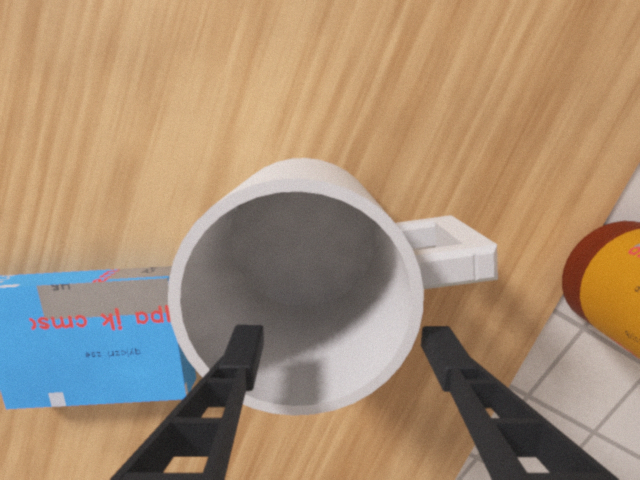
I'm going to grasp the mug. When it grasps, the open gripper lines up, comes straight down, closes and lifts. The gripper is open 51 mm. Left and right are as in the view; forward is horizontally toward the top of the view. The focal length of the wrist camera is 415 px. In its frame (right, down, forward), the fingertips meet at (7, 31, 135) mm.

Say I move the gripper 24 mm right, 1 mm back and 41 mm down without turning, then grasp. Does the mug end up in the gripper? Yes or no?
Yes

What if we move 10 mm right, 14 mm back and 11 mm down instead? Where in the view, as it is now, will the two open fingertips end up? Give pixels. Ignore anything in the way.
(296, 355) and (438, 356)
